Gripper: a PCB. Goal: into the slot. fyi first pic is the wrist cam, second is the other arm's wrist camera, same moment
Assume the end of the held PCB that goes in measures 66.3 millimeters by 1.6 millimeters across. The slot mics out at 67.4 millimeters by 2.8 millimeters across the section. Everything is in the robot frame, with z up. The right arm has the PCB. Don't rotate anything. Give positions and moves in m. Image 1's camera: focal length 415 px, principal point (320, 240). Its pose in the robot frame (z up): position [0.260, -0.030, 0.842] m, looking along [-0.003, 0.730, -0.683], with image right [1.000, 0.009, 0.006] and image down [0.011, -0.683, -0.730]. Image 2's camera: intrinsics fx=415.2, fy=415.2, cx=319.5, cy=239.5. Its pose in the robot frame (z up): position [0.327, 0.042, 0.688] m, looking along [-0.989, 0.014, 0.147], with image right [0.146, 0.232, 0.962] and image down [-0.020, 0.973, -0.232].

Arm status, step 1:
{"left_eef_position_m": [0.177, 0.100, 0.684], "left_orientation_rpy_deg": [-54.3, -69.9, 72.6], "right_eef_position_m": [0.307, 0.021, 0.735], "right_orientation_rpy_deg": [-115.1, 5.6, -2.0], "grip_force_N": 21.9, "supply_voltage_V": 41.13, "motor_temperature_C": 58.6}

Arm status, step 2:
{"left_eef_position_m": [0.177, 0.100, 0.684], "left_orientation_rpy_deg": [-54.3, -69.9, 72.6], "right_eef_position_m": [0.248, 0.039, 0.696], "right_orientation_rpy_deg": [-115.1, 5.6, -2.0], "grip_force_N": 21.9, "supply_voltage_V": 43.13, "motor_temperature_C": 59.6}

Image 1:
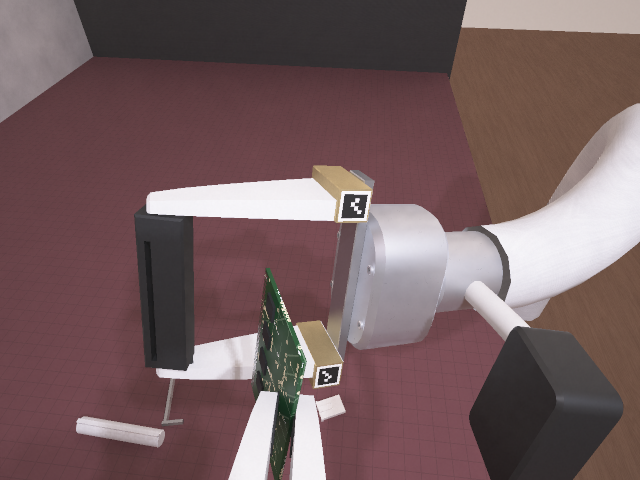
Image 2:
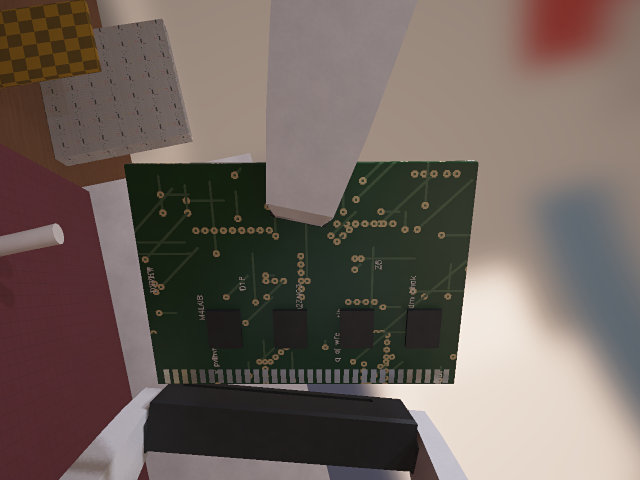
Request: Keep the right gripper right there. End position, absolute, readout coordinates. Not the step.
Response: [0.248, 0.039, 0.696]
